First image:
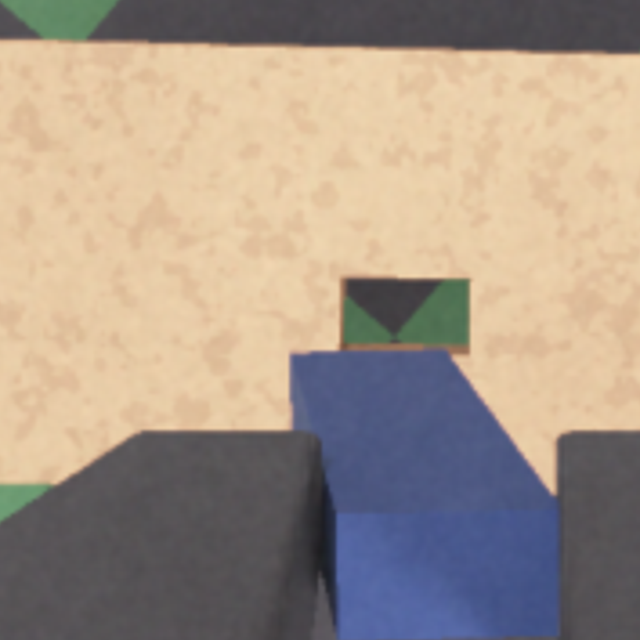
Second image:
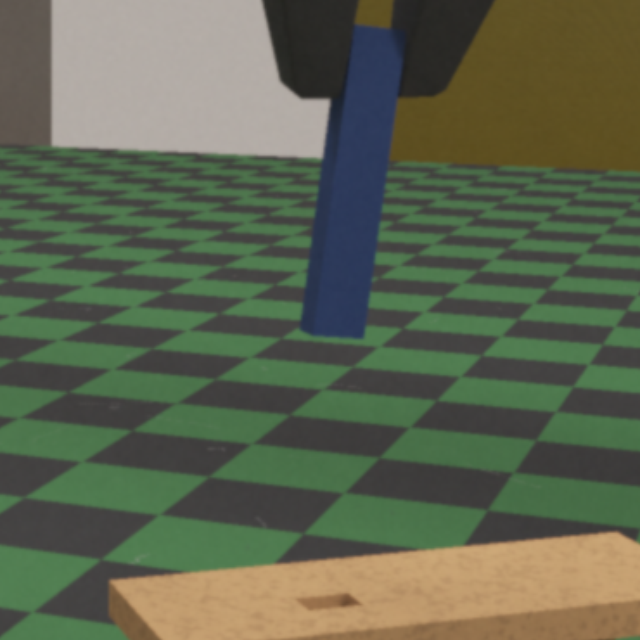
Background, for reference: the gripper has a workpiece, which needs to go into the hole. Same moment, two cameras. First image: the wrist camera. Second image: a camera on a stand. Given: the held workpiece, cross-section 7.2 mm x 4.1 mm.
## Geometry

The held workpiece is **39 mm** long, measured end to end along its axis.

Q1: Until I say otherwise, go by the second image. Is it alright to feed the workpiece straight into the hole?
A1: No. Swing the workpiece's rear end 6° left and 3° towards the camera, pivoting on its leading end. Shift the workpiece 1 mm right and 1 mm towards the camera. Then slide it straight in.
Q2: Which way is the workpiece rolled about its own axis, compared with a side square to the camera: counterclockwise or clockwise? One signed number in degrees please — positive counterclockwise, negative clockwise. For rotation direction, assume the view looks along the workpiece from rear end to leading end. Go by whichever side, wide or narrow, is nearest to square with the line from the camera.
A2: 27
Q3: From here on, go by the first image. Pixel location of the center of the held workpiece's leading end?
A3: (368, 394)
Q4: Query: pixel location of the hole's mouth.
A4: (404, 316)
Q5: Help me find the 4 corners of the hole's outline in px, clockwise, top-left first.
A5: (340, 276), (471, 279), (469, 356), (338, 353)
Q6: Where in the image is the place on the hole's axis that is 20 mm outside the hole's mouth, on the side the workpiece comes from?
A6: (391, 364)
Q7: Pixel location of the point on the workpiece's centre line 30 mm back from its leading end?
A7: (425, 519)
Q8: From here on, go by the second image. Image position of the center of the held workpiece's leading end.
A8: (331, 334)
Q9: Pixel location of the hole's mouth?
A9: (328, 601)
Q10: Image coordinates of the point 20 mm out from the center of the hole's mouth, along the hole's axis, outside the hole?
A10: (333, 456)
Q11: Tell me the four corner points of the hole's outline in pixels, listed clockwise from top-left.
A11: (294, 598), (348, 593), (363, 604), (308, 610)
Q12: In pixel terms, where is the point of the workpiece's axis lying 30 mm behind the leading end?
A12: (363, 100)
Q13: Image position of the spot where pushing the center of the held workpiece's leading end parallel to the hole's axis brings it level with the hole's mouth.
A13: (323, 599)
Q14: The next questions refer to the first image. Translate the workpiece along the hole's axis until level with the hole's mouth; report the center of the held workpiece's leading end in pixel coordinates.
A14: (397, 302)
